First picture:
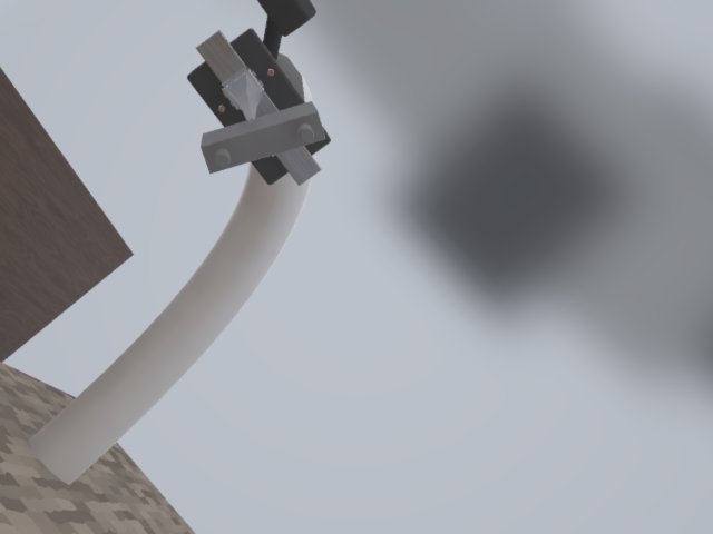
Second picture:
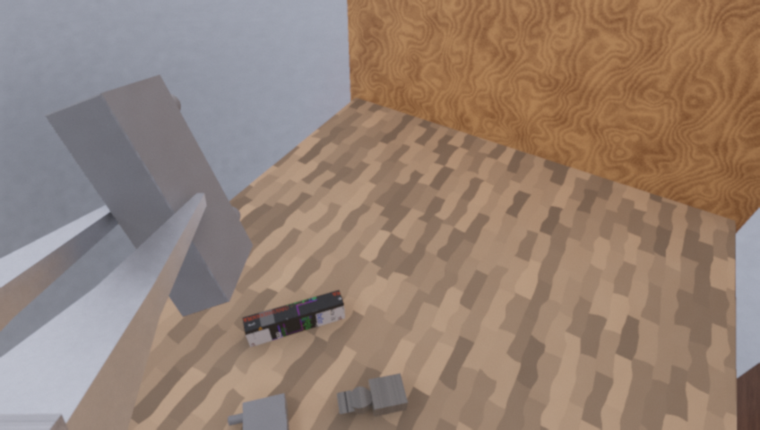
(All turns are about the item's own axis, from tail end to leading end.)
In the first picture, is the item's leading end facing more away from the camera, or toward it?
Toward

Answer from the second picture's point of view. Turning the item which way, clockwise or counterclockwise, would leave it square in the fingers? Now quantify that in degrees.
Clockwise, 19°

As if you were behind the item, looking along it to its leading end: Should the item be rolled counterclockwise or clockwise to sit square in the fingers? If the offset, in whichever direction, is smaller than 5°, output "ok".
Clockwise
